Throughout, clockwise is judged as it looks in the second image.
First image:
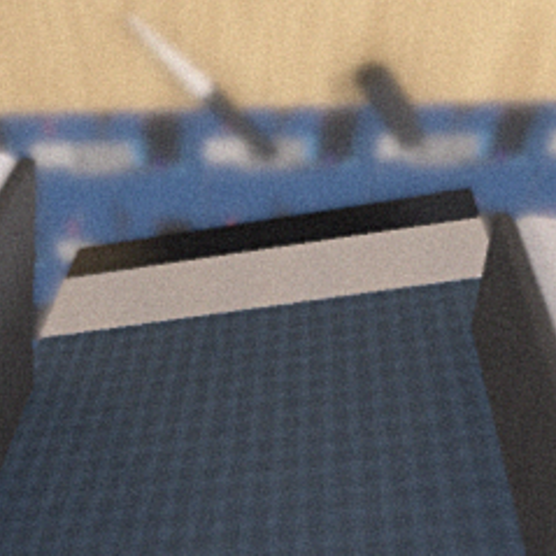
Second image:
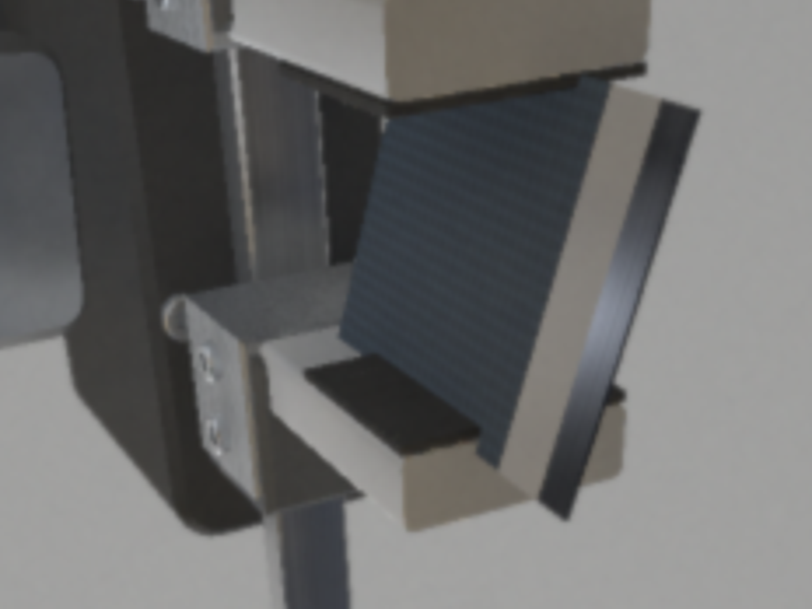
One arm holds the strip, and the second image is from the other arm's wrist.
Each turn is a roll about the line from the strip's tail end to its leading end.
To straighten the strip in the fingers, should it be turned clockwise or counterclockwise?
Counterclockwise
